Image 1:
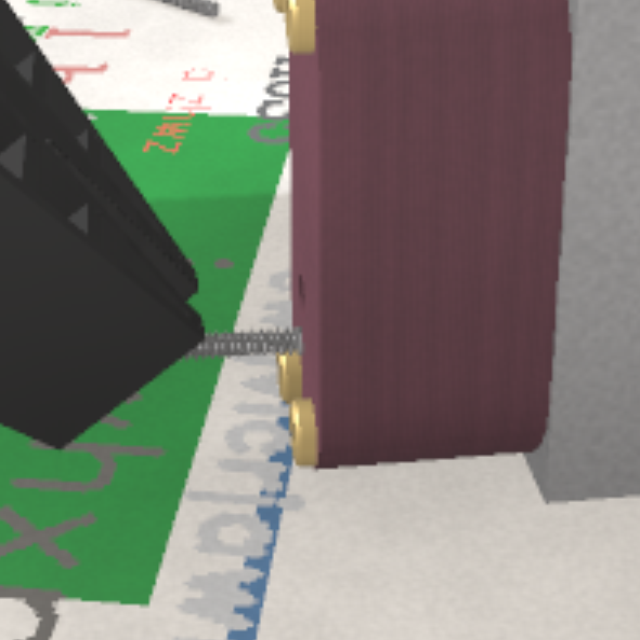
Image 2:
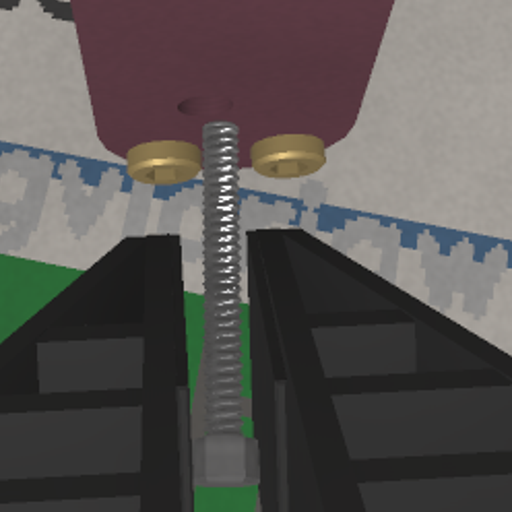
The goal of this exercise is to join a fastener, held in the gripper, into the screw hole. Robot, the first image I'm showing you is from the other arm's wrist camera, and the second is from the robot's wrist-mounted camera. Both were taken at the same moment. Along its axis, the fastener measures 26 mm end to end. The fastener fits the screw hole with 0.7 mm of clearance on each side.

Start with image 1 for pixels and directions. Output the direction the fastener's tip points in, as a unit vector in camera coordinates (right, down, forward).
[1.00, -0.04, 0.06]
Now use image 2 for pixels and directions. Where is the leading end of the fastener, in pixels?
(220, 126)
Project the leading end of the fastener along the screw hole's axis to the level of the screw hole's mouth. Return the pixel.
(220, 123)
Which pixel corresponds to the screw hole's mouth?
(205, 106)
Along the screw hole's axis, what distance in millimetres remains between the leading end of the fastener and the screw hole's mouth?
0.2 mm
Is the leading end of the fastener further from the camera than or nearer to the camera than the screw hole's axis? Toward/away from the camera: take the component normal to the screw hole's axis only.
Further
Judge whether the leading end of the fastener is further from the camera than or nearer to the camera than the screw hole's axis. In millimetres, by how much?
4.2 mm further
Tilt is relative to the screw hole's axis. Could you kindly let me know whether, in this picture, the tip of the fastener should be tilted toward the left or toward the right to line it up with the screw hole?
The tip should be tilted toward the left.
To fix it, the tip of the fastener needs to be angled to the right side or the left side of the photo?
It needs to be angled to the left side.
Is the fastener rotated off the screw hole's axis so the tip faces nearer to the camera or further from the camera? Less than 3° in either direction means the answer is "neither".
neither
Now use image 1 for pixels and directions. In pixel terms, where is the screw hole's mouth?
(302, 297)
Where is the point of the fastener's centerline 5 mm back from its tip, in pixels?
(249, 343)
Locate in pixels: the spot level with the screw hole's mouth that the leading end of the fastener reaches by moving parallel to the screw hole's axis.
(304, 340)
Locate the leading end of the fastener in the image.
(301, 340)
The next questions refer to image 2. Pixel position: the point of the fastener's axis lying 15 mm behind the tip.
(222, 321)
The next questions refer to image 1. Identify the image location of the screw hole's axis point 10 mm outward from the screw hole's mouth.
(197, 304)
